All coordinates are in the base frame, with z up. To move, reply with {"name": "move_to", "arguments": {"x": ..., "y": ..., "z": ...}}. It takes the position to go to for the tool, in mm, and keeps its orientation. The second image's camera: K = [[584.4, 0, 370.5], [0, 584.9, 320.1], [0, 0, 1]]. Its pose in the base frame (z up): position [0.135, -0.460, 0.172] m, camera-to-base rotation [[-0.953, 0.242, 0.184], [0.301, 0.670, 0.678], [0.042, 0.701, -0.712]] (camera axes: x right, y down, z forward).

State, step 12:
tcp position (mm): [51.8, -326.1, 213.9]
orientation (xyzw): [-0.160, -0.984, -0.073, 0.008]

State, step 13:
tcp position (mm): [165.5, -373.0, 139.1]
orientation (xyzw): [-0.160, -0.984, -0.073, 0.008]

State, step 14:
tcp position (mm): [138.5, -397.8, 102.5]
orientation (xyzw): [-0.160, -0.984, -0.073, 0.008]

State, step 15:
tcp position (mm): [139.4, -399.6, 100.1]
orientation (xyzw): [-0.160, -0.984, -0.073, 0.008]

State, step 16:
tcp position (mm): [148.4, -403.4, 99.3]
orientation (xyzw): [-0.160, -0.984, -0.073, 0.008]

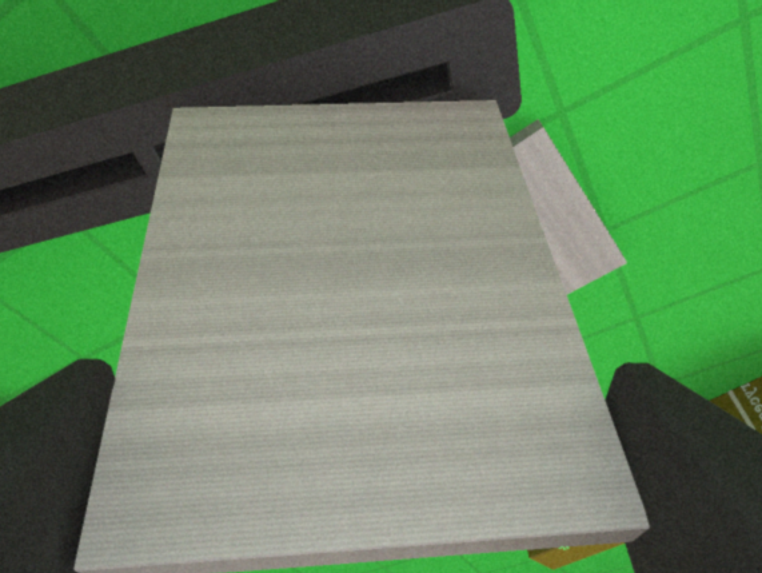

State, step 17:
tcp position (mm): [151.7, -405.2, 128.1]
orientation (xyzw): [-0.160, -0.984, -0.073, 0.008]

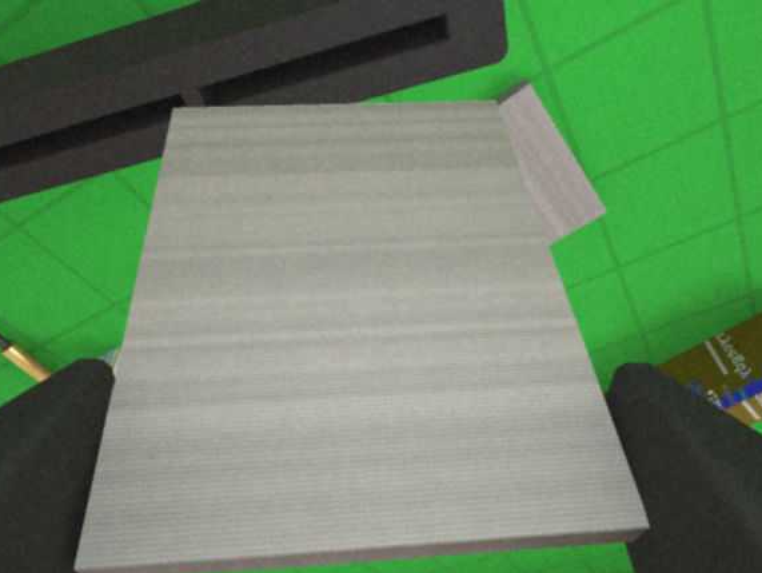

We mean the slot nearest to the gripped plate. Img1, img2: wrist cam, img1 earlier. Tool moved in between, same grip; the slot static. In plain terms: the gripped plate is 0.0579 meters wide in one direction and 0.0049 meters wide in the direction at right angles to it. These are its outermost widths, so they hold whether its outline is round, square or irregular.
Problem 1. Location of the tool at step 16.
[148.4, -403.4, 99.3]

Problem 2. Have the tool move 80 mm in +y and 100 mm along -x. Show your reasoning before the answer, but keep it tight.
Now at [151.7, -405.2, 128.1]
Move by [-100.0, 80.0, 0.0]
x: 151.7 - 100.0 = 51.7
y: -405.2 + 80.0 = -325.2
z: 128.1 + 0.0 = 128.1
So: {"name": "move_to", "arguments": {"x": 51.7, "y": -325.2, "z": 128.1}}
